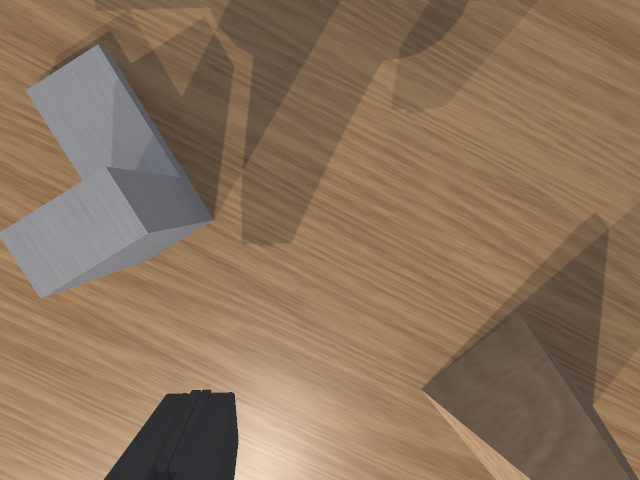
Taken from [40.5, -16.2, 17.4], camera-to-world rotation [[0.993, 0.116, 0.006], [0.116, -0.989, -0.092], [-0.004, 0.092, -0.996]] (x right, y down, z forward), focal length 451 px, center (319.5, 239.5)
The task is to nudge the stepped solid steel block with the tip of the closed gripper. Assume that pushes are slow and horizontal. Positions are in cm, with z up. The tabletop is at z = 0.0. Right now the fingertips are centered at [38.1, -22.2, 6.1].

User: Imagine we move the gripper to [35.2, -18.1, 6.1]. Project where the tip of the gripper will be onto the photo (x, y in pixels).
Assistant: [105, 246]

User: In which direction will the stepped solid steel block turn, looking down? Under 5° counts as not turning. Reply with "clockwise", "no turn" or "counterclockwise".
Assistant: no turn

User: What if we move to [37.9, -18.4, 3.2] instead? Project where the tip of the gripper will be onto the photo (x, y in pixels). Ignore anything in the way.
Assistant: [231, 258]

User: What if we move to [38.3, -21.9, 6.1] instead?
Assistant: [211, 406]

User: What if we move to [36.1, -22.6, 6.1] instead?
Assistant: [128, 420]

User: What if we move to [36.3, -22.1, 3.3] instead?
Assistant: [172, 366]

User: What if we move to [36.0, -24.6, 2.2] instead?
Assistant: [167, 419]

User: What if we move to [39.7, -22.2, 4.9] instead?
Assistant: [270, 401]
